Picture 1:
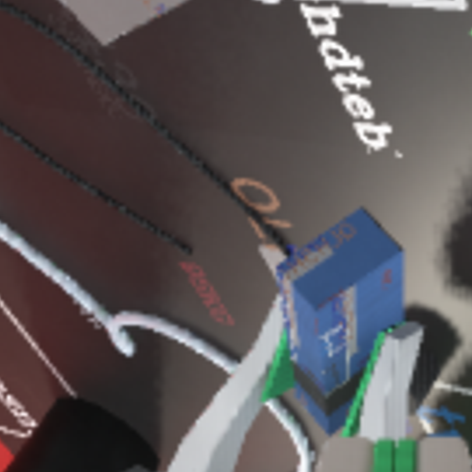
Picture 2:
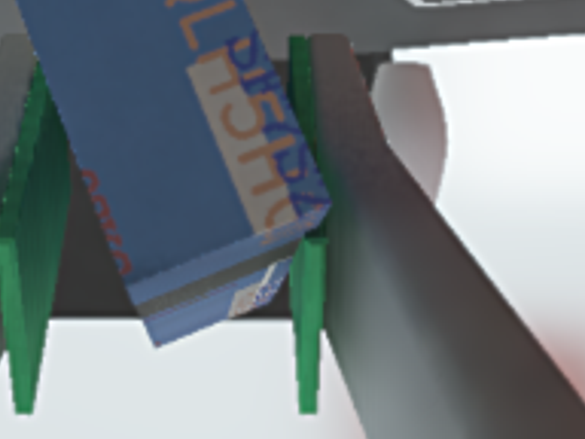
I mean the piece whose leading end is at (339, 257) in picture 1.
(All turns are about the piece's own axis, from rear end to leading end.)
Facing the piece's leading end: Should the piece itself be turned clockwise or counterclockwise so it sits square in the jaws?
Counterclockwise
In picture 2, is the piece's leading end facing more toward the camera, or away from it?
Away
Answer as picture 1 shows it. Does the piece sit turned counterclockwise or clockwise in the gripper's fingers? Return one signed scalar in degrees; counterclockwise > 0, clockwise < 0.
-22.4
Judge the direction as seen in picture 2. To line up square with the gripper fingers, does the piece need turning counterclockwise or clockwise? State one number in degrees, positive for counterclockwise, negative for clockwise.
-22.4
